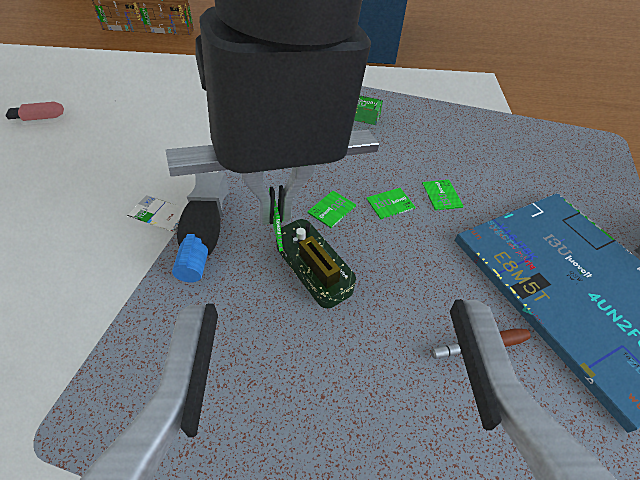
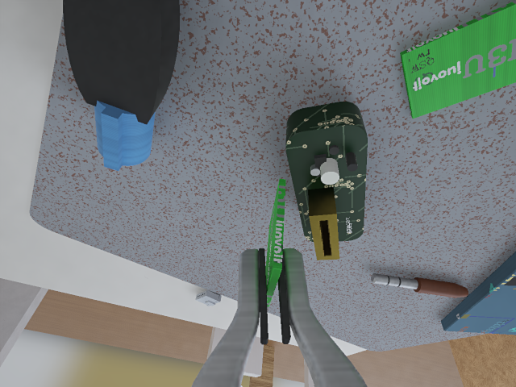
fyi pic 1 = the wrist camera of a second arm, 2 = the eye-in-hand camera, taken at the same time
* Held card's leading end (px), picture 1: (277, 237)
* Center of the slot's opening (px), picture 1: (319, 255)
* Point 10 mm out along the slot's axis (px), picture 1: (319, 245)
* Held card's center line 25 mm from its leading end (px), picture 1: (274, 210)
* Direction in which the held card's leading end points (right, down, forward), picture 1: [-0.02, 0.63, 0.78]
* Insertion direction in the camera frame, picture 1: [-0.03, 0.62, 0.78]
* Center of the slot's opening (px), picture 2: (325, 239)
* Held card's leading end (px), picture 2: (277, 203)
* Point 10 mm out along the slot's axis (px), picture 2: (327, 261)
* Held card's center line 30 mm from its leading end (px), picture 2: (271, 283)
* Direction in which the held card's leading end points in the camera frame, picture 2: [0.09, -0.74, 0.67]
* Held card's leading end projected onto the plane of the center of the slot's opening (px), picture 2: (277, 200)
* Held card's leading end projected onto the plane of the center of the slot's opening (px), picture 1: (277, 238)
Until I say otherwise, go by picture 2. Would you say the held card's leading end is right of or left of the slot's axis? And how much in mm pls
Left, 17.8 mm
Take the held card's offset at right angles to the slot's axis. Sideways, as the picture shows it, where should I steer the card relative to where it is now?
Further right
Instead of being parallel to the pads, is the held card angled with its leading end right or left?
Right
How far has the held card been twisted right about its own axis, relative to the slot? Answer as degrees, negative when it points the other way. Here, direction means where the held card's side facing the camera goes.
20
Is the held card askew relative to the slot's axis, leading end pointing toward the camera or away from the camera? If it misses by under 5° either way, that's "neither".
neither
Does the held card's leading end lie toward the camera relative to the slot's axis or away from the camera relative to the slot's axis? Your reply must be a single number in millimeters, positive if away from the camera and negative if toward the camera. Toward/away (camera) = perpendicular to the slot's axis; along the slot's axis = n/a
-24.2
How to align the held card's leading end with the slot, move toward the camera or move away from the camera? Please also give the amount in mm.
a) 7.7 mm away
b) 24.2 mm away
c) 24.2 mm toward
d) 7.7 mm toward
b
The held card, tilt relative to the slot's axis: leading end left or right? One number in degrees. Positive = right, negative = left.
0
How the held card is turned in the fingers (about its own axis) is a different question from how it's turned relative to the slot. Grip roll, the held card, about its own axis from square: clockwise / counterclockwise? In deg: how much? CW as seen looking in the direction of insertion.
Clockwise, 6°
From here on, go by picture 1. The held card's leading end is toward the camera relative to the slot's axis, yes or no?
No
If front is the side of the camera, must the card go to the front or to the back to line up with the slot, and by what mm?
To the front, 14.5 mm.
